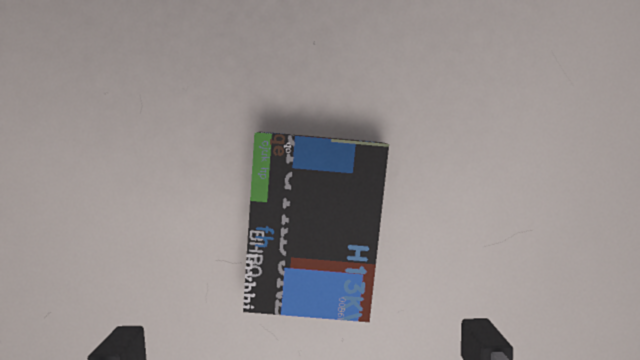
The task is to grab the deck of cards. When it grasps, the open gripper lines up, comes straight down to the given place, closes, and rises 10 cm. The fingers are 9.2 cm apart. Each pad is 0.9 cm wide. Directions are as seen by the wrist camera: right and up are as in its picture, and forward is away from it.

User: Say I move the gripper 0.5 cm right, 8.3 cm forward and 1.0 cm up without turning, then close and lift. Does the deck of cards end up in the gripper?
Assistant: No.
